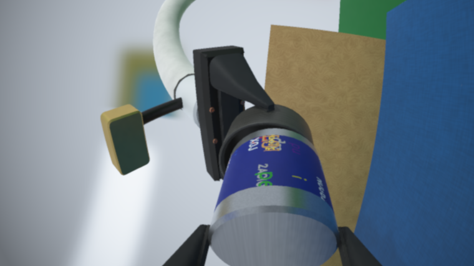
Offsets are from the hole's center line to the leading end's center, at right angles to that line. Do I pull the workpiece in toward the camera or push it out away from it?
Push it out away from the camera, 2 mm.

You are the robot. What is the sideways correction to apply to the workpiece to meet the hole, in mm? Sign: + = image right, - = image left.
-5 mm

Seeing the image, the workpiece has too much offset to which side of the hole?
The right

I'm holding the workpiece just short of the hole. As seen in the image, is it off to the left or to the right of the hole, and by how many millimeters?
To the right, 5 mm
